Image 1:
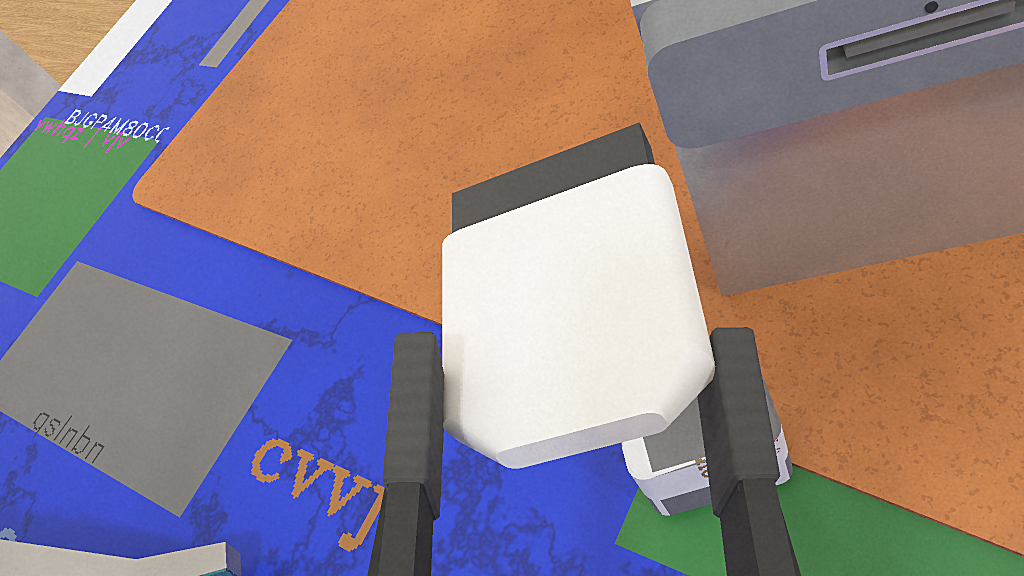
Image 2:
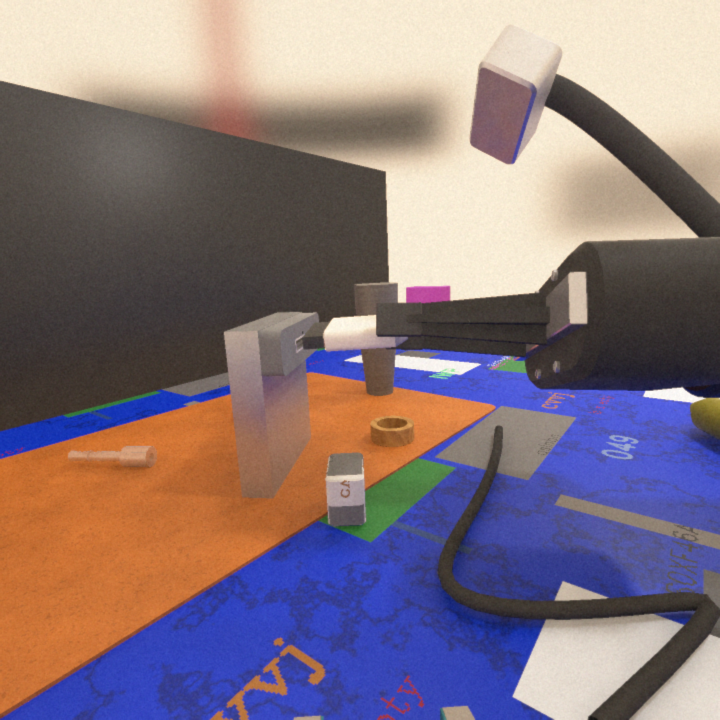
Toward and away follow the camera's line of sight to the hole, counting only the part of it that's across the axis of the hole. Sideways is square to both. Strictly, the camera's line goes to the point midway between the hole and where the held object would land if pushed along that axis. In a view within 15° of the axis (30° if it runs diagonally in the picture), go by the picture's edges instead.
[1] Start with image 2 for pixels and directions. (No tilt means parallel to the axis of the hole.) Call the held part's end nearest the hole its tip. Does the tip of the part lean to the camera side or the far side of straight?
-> It leans to the camera side, by 3°.
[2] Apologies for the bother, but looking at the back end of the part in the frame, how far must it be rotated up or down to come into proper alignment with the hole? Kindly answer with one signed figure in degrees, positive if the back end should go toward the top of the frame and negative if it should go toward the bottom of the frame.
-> -3°
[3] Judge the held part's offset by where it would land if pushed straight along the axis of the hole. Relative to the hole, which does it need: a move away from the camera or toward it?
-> away
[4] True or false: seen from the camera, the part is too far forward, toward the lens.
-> True
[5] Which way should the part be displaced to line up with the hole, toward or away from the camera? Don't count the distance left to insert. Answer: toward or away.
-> away
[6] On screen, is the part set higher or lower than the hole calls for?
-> higher
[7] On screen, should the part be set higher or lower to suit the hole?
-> lower
